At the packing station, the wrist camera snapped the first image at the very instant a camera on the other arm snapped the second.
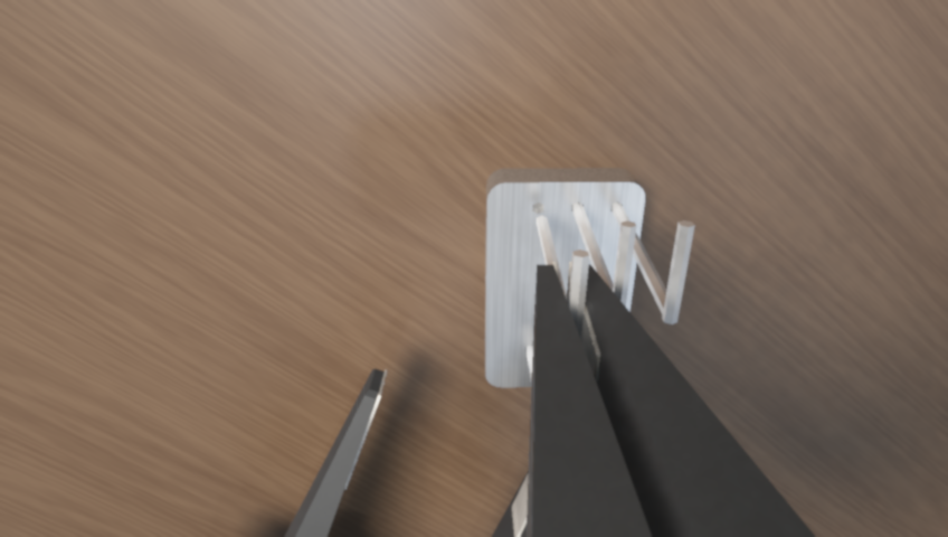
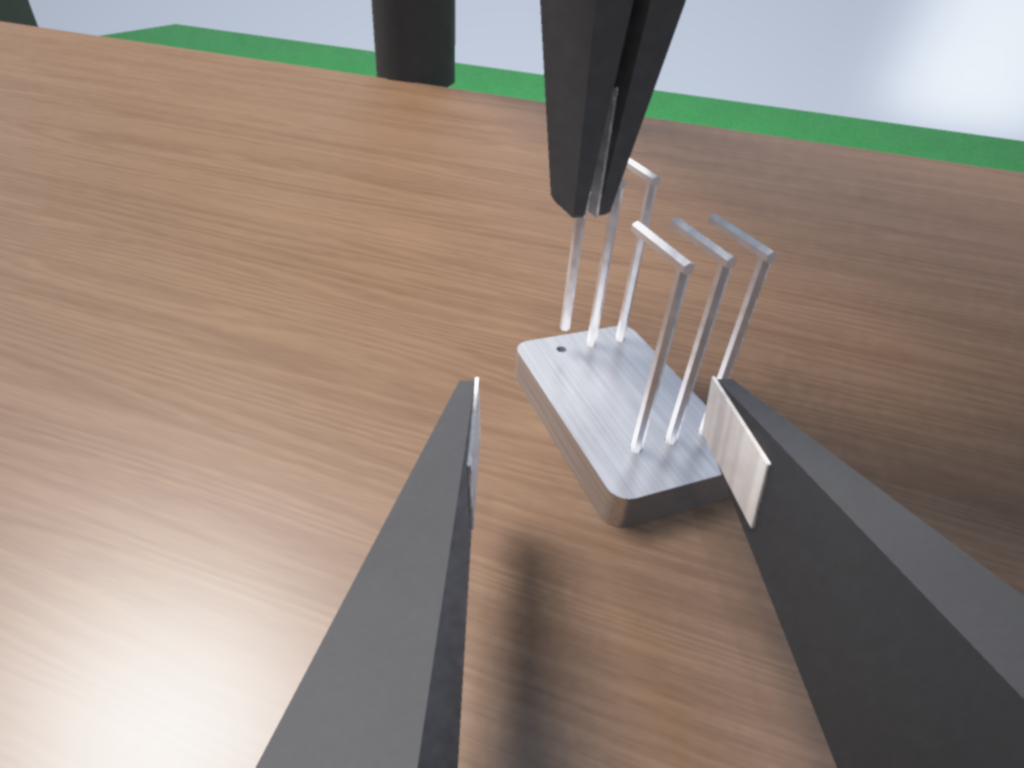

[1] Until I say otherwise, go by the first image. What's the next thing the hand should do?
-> It's lined up and straight, so guide it straight in.
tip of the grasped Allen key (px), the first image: (541, 220)
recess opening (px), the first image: (538, 208)
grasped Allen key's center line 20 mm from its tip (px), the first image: (549, 252)
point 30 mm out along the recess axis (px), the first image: (549, 255)
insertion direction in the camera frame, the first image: [-0.01, -0.48, 0.88]
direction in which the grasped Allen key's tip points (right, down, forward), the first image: [-0.01, -0.48, 0.88]
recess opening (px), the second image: (561, 349)
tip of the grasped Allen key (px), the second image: (564, 328)
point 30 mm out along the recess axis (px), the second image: (571, 271)
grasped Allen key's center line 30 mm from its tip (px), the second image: (575, 247)
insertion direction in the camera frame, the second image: [-0.06, 0.78, 0.62]
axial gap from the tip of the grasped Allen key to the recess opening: 8.5 mm
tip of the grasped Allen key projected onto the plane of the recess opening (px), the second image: (561, 349)
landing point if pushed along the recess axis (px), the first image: (538, 208)
